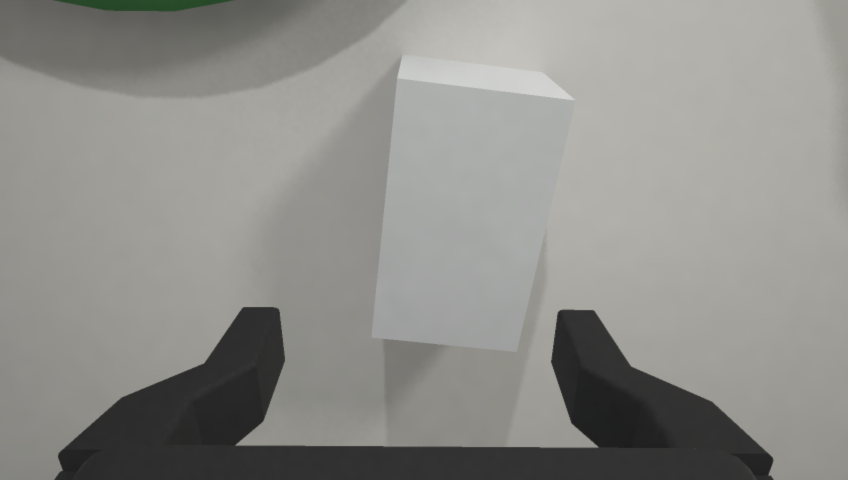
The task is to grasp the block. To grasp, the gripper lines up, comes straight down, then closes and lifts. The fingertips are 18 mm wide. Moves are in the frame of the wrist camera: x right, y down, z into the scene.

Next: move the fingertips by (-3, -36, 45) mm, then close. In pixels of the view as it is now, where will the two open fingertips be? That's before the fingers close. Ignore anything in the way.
(307, 208) and (516, 210)

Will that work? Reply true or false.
false

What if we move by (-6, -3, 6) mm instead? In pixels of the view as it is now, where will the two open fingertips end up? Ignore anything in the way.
(265, 319) and (526, 321)

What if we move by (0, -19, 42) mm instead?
(313, 258) and (525, 260)

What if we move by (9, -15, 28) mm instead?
(332, 272) and (562, 274)

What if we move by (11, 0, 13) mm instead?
(331, 328) and (581, 330)

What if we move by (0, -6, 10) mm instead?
(291, 309) and (545, 311)

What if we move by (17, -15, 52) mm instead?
(366, 268) and (568, 269)

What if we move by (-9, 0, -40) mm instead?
(185, 371) and (556, 373)

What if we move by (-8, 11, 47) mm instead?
(293, 344) and (500, 346)
